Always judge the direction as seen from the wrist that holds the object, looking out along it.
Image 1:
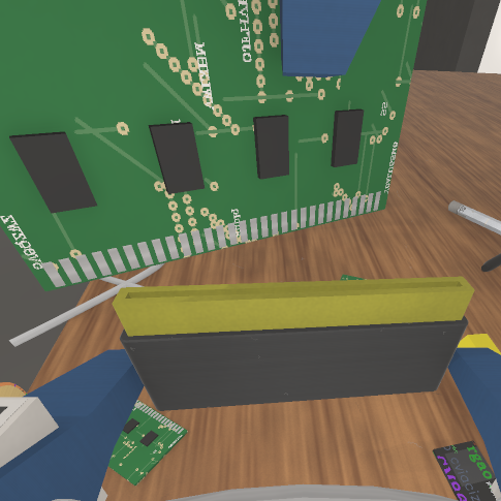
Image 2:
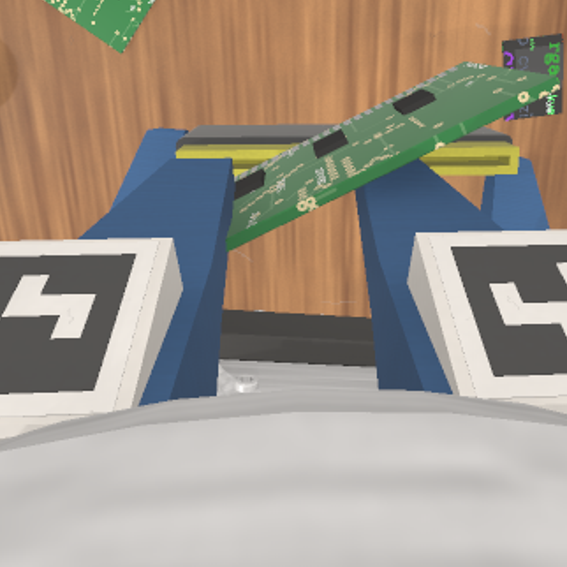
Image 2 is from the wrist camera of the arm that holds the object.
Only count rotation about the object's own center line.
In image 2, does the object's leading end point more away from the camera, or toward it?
Away
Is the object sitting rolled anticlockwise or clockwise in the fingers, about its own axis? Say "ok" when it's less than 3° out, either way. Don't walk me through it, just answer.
Anticlockwise
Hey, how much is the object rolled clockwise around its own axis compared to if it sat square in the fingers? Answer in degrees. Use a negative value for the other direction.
-26.3
